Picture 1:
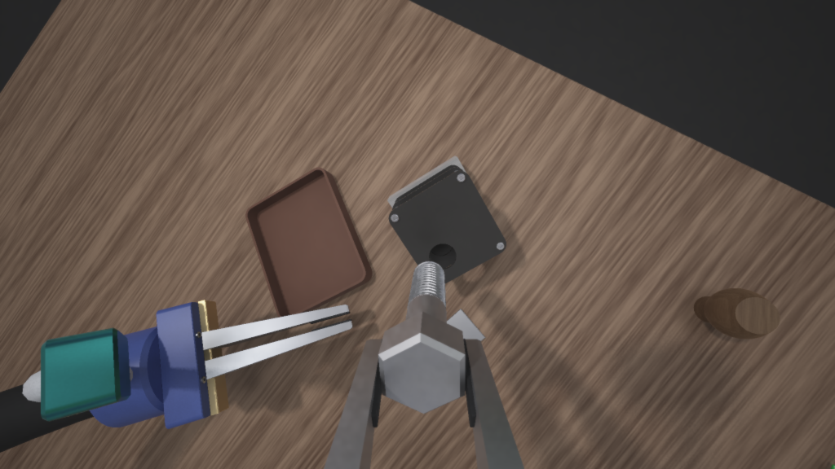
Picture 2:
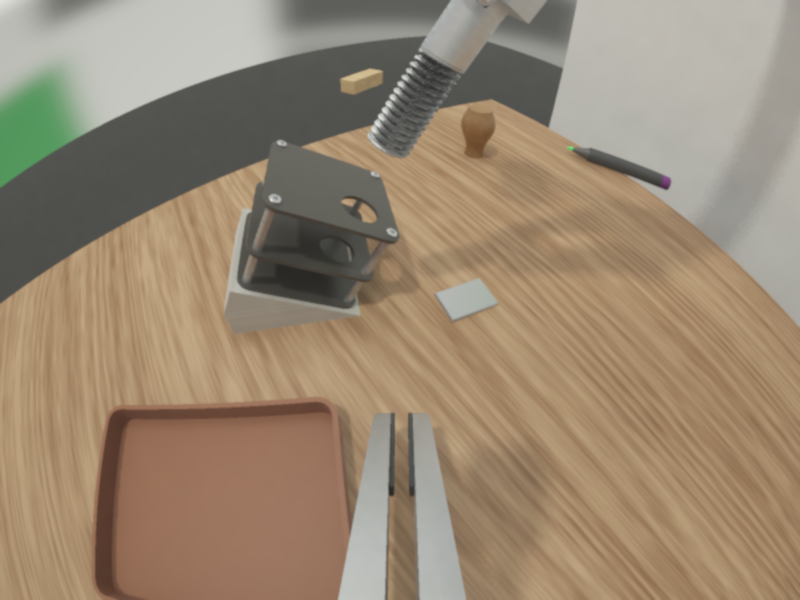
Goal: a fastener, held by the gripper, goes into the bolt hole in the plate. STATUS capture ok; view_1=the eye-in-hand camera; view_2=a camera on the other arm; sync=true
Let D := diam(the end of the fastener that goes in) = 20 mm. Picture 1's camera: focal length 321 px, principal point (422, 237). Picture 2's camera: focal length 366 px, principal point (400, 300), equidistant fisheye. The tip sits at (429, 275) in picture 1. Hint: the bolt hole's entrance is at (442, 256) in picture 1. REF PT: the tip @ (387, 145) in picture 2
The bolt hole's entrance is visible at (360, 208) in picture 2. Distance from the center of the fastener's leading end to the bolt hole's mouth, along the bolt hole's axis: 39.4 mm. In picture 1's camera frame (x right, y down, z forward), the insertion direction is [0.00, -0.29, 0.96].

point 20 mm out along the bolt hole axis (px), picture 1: (444, 266)
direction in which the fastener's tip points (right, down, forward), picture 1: [0.05, -0.30, 0.95]
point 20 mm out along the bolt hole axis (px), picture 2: (379, 177)
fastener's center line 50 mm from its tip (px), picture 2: (451, 46)
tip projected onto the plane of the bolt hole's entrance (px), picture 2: (347, 213)
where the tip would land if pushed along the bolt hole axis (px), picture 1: (428, 253)

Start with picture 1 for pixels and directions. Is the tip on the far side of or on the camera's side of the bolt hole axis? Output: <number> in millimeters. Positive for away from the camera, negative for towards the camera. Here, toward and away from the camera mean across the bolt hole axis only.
-3.6

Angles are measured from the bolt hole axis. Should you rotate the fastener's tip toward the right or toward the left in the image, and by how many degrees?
Toward the left, 3°

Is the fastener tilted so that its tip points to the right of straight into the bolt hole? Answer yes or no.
yes

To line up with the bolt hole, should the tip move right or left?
right

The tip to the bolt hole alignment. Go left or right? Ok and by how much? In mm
right, 10.5 mm
